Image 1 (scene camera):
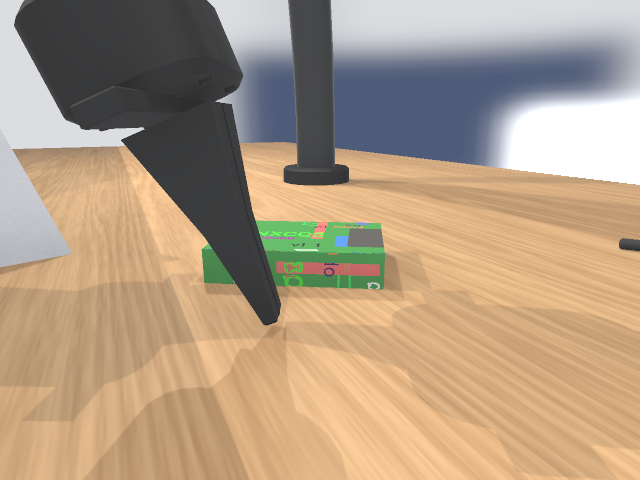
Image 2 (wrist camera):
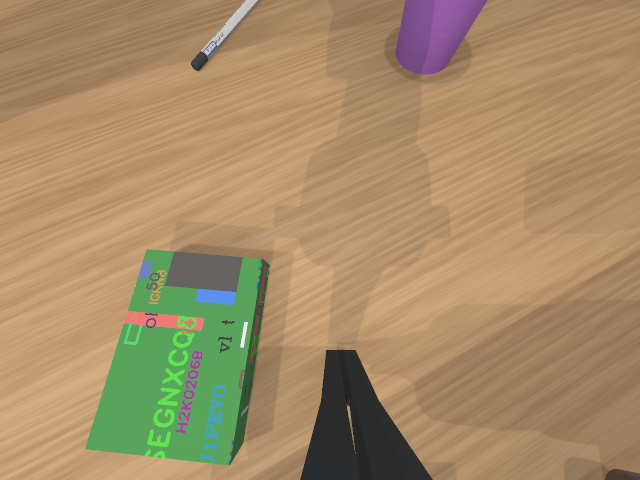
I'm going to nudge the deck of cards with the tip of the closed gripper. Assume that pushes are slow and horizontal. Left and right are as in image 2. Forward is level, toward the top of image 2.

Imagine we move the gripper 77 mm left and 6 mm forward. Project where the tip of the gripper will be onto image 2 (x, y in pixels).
(200, 340)

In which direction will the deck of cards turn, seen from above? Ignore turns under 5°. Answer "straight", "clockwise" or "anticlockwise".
straight
